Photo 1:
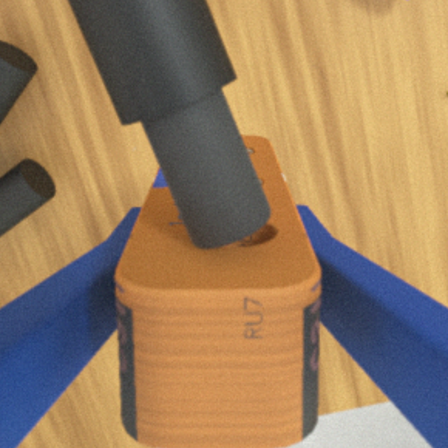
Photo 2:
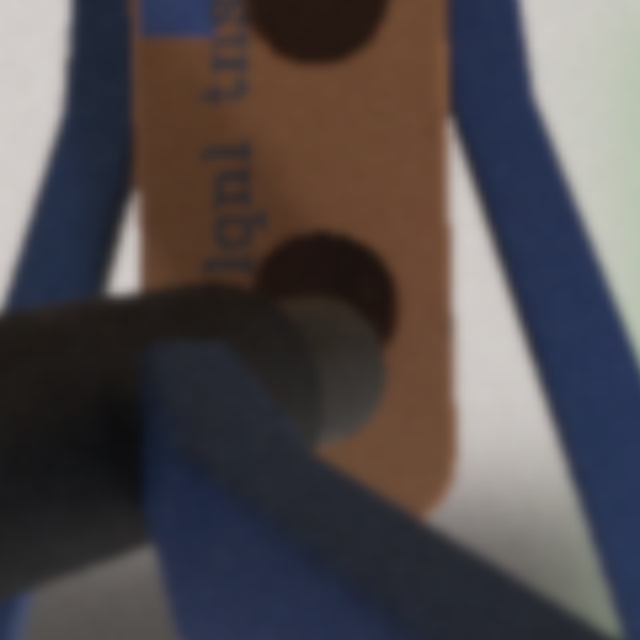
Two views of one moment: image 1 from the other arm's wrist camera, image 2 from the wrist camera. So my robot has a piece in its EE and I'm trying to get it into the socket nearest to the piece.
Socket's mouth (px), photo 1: (234, 230)
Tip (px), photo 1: (232, 228)
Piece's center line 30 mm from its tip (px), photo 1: (149, 28)
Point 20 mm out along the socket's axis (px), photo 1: (233, 97)
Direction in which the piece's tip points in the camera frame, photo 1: [0.38, 0.92, 0.11]
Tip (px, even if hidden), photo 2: (319, 368)
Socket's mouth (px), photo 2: (323, 304)
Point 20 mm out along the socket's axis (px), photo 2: (316, 332)
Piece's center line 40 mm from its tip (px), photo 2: (80, 430)
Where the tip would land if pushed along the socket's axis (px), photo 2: (320, 364)
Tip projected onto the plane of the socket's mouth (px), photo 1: (232, 243)
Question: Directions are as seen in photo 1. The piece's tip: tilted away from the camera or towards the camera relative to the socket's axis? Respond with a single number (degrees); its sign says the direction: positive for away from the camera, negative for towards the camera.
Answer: -1
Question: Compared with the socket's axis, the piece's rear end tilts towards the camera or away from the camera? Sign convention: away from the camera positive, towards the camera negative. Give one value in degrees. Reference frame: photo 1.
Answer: 1
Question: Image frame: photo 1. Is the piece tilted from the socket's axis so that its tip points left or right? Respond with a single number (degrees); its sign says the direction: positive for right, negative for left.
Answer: 21
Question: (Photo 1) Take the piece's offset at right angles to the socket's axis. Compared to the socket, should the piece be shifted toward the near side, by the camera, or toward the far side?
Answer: Toward the far side, 5 mm.
